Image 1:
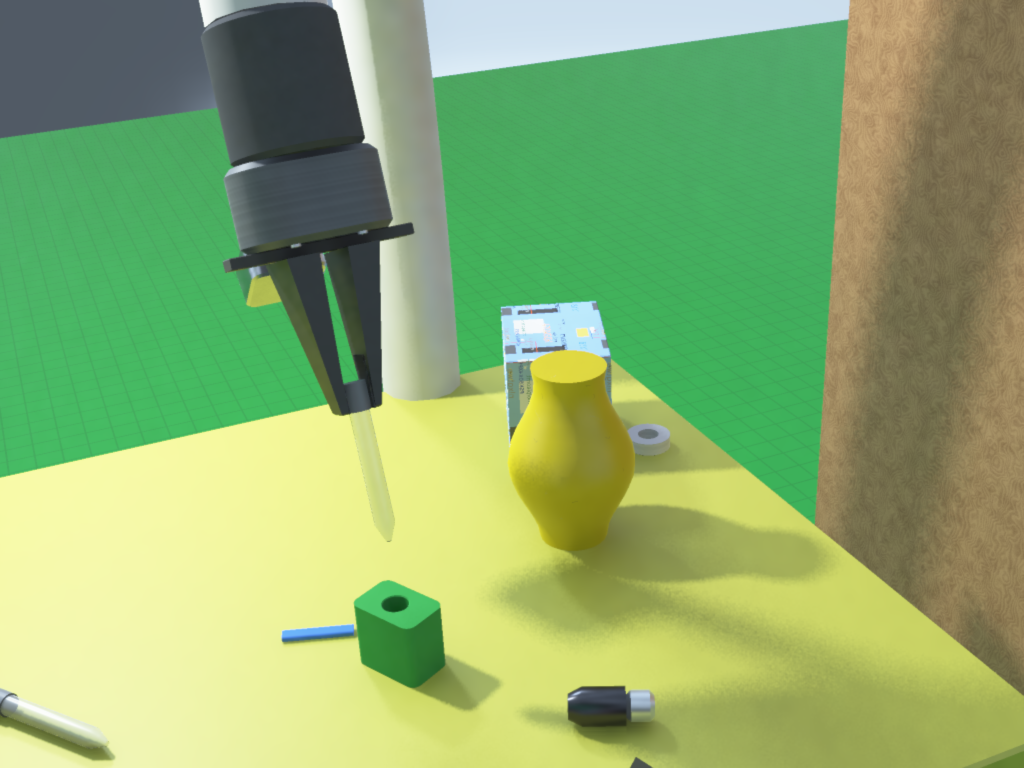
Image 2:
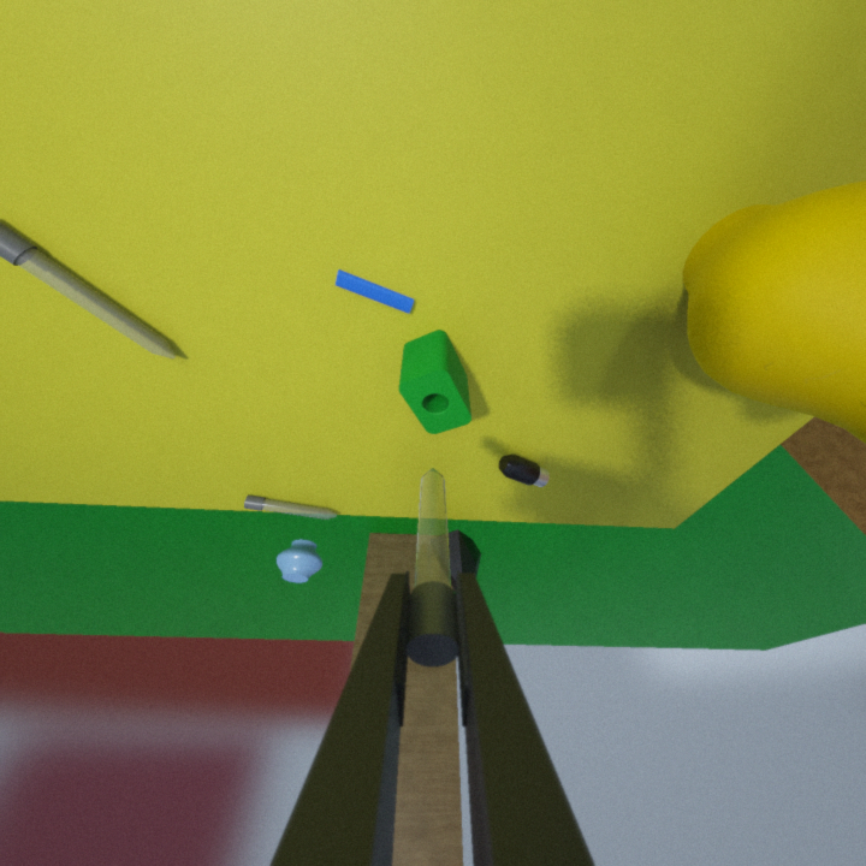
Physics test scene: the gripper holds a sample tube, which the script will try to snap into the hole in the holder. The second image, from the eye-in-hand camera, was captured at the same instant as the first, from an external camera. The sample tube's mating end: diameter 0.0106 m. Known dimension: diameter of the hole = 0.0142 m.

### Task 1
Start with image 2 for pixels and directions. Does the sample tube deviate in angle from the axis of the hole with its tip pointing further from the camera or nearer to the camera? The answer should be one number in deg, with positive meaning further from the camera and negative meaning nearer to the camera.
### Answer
22
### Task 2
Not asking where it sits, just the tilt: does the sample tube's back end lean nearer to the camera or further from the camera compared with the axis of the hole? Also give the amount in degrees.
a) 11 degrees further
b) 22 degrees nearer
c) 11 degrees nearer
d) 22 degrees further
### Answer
b
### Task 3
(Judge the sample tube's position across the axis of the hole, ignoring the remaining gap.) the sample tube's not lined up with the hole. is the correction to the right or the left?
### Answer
to the right
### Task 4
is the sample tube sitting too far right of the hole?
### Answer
no
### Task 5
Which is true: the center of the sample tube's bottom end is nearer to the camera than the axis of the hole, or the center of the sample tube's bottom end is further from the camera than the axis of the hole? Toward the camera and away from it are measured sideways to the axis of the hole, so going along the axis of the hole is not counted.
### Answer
further
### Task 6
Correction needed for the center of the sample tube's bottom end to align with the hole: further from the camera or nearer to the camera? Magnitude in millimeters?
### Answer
nearer, 4.0 mm
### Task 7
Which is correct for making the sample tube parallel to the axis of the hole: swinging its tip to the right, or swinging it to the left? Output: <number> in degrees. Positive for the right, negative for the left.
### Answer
0
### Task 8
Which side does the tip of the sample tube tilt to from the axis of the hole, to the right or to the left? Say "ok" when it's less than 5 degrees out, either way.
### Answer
ok
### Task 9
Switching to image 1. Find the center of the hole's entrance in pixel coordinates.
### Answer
x=395, y=603
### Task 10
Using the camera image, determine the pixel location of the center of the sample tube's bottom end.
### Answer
x=389, y=541
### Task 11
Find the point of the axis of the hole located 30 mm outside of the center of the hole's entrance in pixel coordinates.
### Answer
x=390, y=555
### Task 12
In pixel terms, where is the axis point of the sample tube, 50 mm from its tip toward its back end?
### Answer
x=367, y=445
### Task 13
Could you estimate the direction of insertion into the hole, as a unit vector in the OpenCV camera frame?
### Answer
[0.05, 0.90, 0.44]
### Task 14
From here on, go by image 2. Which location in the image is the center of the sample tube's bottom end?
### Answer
x=432, y=470
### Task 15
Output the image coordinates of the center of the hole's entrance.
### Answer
x=435, y=404
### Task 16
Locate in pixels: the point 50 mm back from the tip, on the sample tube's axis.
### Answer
x=432, y=550
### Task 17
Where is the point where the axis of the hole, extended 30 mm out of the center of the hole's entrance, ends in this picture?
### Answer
x=435, y=446
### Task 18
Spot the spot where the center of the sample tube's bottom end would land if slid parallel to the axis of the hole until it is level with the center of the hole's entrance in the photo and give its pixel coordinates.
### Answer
x=433, y=409
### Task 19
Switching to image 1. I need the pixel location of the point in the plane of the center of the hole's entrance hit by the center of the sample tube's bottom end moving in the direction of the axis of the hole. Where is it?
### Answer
x=396, y=608
